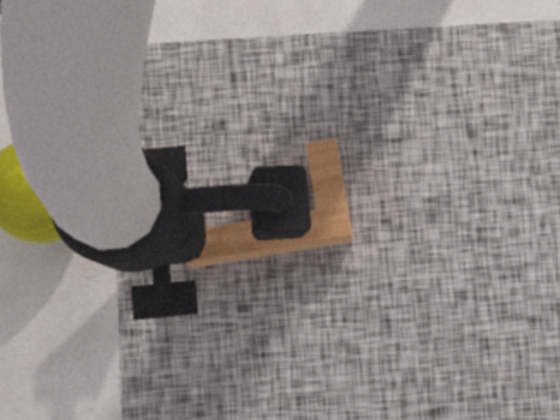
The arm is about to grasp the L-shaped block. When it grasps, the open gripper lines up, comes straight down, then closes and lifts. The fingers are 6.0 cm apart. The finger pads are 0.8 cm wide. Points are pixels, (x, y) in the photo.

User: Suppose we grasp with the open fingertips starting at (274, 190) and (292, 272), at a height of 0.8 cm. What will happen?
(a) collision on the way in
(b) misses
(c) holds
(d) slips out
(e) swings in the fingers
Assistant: c
